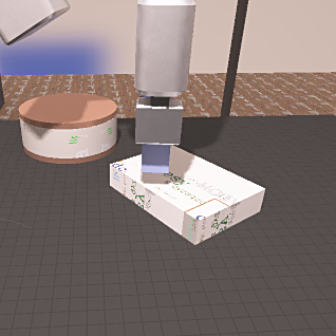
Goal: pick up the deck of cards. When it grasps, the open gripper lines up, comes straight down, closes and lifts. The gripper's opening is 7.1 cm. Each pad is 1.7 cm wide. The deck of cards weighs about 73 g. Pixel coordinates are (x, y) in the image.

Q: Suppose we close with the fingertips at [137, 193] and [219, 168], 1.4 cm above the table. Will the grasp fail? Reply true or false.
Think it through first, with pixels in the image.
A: Way in: clear.
The fingers overlap it by 0.3 cm from their tips.
Width at the pads: 6.2 cm
Once gripped, the pads press on it about 5° from head-on.
Weight: about 73 g
Center of mass: [181, 186], 0.0 cm horizontally from the middle of where it's gripped
The pads can hold that.
Answer: false
